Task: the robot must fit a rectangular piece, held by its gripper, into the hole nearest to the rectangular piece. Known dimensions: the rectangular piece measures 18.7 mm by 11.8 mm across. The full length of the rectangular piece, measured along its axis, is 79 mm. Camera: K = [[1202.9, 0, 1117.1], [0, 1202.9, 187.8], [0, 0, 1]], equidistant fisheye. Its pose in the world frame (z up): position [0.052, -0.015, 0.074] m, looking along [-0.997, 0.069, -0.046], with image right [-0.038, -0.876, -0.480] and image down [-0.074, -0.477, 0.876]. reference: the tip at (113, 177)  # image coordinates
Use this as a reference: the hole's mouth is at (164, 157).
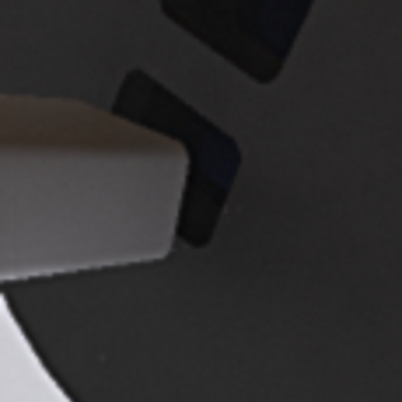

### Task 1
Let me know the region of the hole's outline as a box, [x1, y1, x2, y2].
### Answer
[90, 60, 247, 256]

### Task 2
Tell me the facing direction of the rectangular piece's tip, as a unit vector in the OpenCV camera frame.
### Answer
[-0.15, -0.02, 0.99]

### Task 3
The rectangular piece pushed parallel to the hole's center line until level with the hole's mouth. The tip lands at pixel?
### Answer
(143, 177)

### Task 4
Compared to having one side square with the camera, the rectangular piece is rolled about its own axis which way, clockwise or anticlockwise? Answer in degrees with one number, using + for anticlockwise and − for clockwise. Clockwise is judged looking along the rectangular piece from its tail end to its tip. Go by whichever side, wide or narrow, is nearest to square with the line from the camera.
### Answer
-18

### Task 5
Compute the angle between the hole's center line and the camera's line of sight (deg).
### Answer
39

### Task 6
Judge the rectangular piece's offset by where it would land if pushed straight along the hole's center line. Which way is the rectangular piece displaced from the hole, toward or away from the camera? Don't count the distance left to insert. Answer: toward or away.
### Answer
away

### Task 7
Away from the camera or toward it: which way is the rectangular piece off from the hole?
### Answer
away

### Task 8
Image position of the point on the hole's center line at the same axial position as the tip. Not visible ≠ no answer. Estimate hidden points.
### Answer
(135, 156)

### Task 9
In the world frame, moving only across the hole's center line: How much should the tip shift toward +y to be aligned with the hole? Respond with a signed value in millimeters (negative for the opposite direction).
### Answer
-1.7

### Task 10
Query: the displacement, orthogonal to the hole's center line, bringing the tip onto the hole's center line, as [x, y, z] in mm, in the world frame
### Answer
[-0.3, -1.7, -3.3]

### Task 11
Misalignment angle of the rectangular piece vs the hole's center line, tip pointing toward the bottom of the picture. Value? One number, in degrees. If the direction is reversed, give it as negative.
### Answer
-1

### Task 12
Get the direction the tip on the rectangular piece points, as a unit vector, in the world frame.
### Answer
[-0.98, 0.21, 0.00]

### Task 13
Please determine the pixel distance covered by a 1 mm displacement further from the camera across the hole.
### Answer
6.9

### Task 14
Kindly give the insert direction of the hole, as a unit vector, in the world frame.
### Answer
[-0.99, 0.17, 0.00]

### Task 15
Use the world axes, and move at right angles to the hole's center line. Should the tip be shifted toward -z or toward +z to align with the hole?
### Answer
-z

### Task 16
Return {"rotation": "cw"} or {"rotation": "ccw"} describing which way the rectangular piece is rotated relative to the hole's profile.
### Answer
{"rotation": "ccw"}
